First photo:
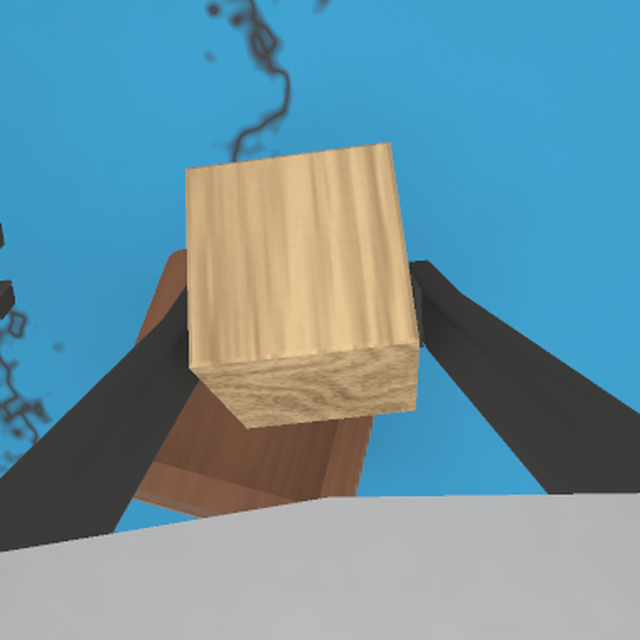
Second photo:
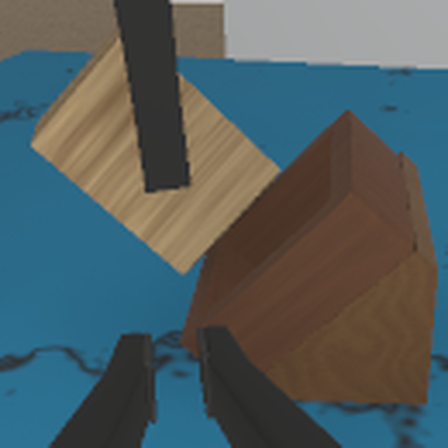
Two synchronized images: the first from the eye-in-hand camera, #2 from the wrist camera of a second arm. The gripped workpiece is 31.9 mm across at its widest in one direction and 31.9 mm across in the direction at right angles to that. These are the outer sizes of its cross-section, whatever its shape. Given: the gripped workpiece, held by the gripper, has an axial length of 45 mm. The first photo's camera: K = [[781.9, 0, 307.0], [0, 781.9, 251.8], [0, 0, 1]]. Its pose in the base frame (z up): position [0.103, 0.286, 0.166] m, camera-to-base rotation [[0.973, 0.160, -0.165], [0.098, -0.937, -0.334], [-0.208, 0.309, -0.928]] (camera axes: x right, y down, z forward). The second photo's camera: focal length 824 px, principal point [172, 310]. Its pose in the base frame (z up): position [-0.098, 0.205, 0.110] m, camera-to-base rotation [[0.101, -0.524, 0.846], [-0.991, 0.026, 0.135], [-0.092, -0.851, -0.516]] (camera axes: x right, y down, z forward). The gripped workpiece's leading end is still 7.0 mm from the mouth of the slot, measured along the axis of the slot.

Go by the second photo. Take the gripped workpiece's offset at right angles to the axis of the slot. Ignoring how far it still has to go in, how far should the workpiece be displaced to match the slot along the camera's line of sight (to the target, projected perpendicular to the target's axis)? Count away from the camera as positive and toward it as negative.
-15.9 mm

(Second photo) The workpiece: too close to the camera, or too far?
Too far

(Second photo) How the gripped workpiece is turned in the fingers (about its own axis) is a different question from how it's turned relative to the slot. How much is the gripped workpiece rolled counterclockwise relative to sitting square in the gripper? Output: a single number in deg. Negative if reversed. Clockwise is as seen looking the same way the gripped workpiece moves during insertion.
0

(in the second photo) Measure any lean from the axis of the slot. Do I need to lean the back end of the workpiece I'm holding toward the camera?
No.

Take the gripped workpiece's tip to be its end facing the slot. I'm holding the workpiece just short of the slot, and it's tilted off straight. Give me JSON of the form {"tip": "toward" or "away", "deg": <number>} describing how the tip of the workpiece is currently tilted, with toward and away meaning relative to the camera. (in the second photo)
{"tip": "away", "deg": 5}

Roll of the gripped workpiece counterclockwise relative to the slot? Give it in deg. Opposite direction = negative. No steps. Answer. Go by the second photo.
+20

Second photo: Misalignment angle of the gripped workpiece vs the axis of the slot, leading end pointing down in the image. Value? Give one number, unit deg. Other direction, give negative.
+1
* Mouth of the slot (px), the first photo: [248, 383]
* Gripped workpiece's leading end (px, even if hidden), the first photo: [323, 339]
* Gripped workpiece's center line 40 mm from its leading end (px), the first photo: [298, 260]
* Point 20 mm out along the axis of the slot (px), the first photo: [237, 352]
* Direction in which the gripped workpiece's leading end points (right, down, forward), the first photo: [0.11, 0.40, 0.91]
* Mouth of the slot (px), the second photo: [267, 222]
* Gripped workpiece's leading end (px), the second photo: [220, 208]
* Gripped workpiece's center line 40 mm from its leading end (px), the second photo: [94, 94]
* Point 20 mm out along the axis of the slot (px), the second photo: [200, 163]
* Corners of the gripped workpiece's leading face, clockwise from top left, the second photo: [250, 150], [279, 173], [186, 273], [170, 238]
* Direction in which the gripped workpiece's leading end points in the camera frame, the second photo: [0.73, 0.61, 0.32]
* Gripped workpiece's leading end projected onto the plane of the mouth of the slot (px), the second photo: [241, 226]
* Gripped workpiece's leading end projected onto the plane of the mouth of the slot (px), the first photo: [323, 350]

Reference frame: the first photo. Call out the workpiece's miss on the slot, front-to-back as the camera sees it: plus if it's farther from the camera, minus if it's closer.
+3.8 mm

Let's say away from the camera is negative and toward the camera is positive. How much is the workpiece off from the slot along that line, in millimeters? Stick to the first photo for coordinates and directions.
-3.8 mm
